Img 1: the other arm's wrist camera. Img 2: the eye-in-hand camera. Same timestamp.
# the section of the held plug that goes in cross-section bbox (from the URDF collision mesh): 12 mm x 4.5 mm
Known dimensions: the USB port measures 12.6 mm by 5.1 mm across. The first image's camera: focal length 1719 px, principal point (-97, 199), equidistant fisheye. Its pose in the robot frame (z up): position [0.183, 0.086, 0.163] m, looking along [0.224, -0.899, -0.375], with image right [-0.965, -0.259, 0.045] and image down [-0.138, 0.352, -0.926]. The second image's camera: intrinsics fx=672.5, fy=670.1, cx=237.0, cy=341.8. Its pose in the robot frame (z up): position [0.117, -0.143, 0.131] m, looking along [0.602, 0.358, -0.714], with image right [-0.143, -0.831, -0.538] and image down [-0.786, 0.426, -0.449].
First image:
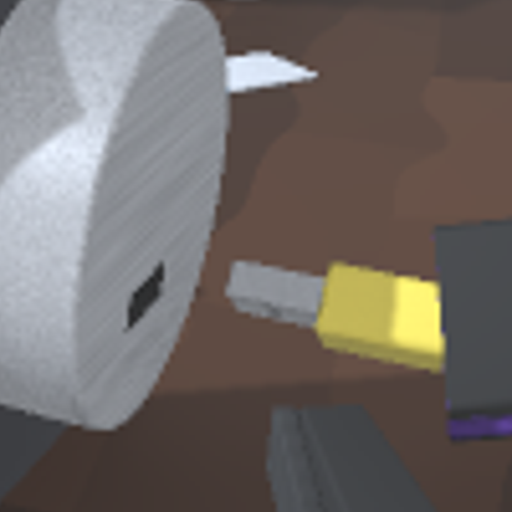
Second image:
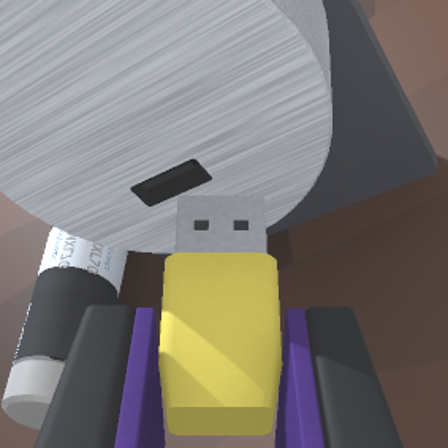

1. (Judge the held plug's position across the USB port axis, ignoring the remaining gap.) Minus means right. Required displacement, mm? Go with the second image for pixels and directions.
7.7 mm
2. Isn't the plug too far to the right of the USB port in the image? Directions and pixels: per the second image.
Yes
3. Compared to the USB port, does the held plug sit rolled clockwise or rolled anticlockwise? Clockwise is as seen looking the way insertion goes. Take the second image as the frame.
clockwise
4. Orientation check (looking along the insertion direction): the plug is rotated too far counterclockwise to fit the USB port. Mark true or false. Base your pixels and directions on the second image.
False
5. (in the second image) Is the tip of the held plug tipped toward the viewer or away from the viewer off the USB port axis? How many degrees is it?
2° away
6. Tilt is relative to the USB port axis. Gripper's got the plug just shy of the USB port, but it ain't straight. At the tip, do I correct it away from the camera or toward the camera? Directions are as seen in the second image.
Toward
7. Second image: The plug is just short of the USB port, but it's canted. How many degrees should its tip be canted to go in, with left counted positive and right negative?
-3°
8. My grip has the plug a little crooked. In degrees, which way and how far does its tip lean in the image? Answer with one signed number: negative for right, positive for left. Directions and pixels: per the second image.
3°
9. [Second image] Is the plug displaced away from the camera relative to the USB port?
No
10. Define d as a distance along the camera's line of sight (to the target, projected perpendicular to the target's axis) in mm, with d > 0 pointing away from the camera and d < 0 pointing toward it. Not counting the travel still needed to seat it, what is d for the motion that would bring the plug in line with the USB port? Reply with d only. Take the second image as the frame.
6.0
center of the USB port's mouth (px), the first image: (146, 295)
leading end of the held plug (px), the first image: (235, 285)
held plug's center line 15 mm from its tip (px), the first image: (349, 310)
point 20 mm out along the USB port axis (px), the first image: (299, 333)
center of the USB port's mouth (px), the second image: (170, 183)
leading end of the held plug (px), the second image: (221, 205)
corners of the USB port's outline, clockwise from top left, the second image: (128, 188), (194, 157), (214, 179), (149, 207)
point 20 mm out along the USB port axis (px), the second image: (157, 289)
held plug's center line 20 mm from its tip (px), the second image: (220, 323)
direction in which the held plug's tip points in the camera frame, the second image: [-0.01, -0.84, 0.54]
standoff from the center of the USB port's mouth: 8.7 mm
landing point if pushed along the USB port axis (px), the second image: (224, 161)
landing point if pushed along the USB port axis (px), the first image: (171, 270)
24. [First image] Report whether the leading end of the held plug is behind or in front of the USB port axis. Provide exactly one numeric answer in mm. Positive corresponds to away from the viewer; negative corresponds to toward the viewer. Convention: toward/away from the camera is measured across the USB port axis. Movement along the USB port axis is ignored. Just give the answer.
+8.9
